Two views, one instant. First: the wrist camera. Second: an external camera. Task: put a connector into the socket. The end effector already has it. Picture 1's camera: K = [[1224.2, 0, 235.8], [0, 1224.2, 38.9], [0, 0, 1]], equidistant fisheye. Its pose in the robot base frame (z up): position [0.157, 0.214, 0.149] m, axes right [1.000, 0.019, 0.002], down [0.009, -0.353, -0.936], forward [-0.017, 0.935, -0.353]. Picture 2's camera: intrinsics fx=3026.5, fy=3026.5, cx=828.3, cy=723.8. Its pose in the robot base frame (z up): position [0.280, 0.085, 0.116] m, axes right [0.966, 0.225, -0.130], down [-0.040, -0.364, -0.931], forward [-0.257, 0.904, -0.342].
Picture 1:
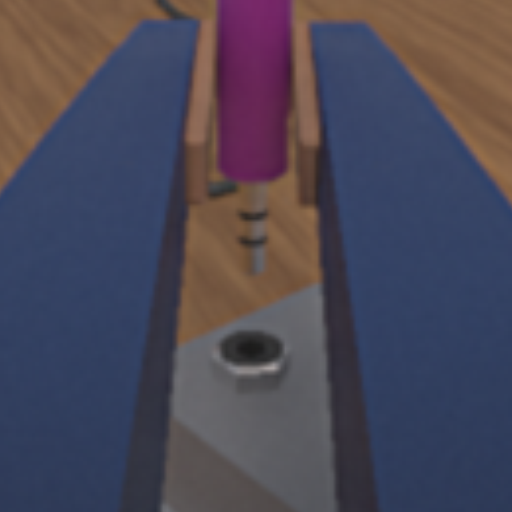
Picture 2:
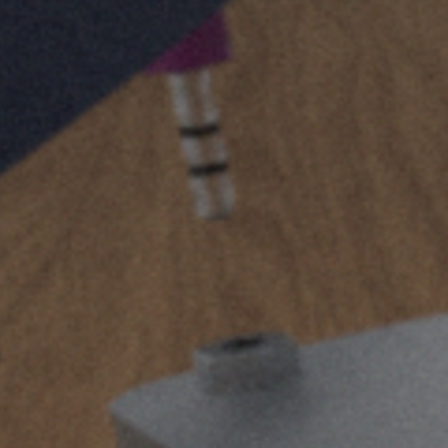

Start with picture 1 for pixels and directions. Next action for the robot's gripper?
It's lined up and straight, so push it straight in.
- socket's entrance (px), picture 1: [251, 348]
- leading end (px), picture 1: [251, 269]
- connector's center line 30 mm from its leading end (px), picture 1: [254, 37]
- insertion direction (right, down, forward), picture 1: [0.00, 0.94, 0.35]
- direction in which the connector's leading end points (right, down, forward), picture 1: [0.00, 0.93, 0.36]
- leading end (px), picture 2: [217, 218]
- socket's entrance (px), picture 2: [243, 343]
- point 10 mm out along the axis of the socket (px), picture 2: [222, 238]
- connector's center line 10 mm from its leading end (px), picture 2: [195, 109]
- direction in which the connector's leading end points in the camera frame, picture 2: [0.13, 0.93, 0.35]
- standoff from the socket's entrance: 11.9 mm
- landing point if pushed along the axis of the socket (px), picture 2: [243, 344]
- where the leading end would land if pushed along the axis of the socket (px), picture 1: [251, 349]

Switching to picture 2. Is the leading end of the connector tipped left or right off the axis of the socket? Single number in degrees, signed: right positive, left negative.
0
